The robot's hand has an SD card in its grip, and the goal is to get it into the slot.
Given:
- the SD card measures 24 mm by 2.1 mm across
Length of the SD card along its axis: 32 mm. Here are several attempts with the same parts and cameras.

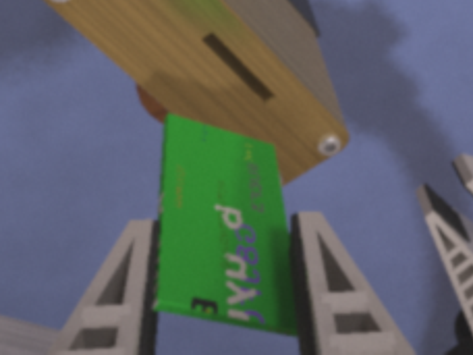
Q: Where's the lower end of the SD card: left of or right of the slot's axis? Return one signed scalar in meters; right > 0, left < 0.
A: -0.0054
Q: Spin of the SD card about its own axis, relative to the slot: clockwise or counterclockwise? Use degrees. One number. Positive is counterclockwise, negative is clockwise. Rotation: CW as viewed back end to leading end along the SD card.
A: +26.4
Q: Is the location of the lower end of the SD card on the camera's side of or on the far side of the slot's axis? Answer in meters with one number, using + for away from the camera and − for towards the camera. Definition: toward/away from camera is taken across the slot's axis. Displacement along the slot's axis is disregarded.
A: -0.0006

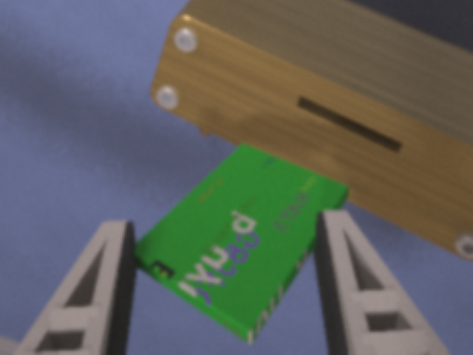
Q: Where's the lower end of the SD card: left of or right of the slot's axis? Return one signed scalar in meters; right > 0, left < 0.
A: -0.0100
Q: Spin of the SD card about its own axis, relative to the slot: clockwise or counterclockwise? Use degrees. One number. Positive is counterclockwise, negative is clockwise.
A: +23.7
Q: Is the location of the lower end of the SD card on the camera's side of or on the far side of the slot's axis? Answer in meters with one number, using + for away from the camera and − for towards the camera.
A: -0.0044

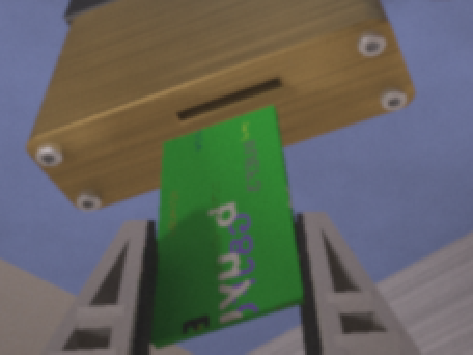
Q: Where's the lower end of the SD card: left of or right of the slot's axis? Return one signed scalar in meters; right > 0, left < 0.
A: -0.0020
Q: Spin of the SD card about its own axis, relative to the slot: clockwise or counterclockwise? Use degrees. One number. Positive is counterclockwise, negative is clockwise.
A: -0.9
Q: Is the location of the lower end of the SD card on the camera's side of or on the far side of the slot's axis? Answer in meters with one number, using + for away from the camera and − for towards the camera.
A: -0.0052

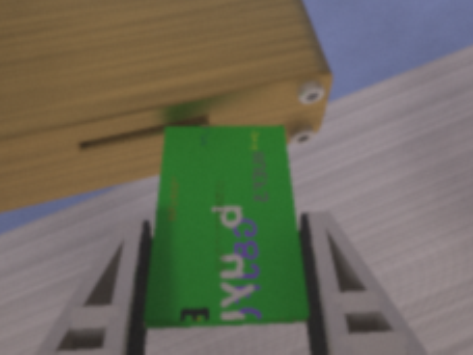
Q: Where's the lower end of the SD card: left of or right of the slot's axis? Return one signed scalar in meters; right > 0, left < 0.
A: +0.0158
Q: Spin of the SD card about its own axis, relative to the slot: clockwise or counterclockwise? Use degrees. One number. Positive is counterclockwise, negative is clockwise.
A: -1.9
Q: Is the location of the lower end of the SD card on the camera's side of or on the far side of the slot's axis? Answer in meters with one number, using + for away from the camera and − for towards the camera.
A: +0.0005
